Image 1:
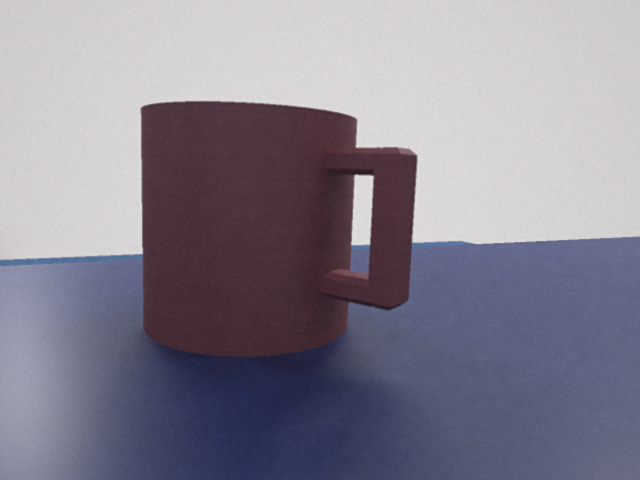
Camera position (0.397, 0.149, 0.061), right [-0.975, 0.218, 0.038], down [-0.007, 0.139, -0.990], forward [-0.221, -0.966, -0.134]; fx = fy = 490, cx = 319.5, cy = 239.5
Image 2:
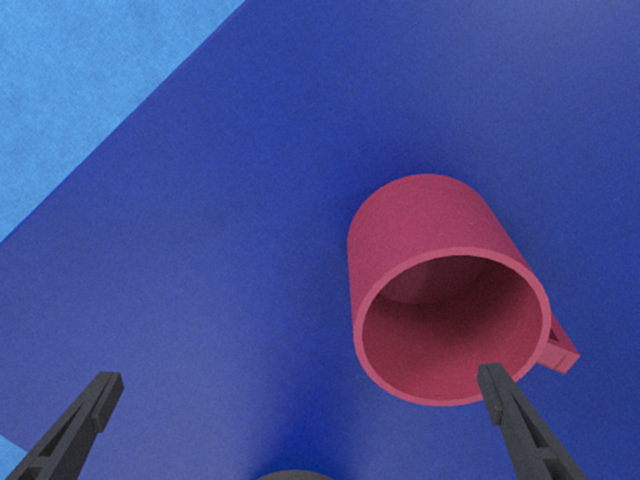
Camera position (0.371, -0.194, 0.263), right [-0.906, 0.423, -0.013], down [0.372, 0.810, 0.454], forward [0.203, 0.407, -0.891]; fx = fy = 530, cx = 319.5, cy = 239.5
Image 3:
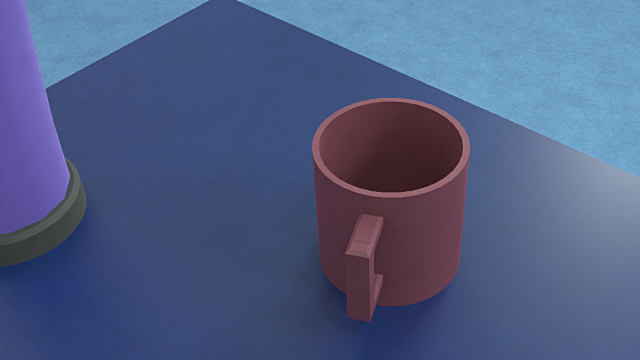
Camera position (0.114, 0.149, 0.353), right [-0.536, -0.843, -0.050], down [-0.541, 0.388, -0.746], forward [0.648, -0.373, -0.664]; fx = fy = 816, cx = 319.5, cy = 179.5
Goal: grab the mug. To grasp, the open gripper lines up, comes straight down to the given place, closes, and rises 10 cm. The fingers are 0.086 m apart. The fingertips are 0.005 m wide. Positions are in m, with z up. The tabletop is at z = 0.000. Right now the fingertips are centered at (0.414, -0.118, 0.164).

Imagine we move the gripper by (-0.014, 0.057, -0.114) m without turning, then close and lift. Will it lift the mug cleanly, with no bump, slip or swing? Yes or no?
Yes

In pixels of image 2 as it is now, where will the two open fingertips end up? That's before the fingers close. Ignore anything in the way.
(298, 288) and (480, 284)

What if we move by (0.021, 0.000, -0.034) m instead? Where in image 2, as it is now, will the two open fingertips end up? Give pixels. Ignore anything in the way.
(104, 325) and (381, 318)

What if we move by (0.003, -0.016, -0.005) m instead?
(82, 320) and (440, 311)

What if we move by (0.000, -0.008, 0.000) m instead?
(103, 356) and (466, 347)

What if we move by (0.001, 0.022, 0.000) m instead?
(167, 440) and (498, 434)
